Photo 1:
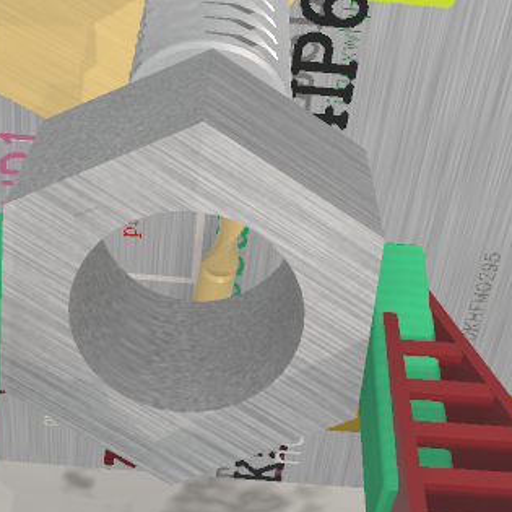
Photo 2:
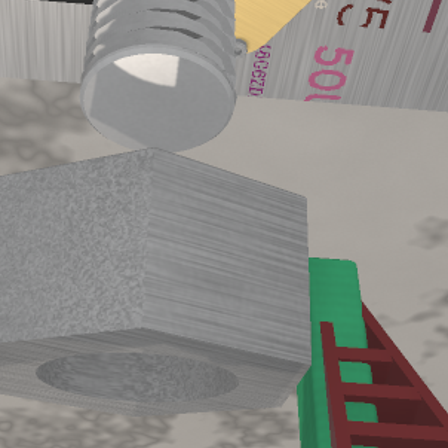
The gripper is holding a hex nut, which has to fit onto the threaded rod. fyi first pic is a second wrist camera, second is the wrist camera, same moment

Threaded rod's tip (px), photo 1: (207, 112)
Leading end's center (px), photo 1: (197, 215)
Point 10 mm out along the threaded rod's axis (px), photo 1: (203, 159)
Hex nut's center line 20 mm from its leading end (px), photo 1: (186, 313)
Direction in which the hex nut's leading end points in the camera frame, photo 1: [0.01, -0.32, 0.95]
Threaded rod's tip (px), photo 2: (156, 106)
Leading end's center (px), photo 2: (148, 220)
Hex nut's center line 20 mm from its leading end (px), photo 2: (138, 376)
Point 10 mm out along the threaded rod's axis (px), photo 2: (152, 158)
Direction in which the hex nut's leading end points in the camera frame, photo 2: [0.03, -0.84, 0.54]
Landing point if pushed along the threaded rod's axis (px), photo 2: (156, 105)
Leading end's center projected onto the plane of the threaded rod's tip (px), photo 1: (207, 112)
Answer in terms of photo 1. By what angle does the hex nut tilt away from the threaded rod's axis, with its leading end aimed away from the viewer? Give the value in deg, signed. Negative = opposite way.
13.6
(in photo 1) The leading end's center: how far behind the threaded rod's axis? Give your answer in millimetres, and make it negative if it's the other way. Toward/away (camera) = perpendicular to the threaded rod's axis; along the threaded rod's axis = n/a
0.1
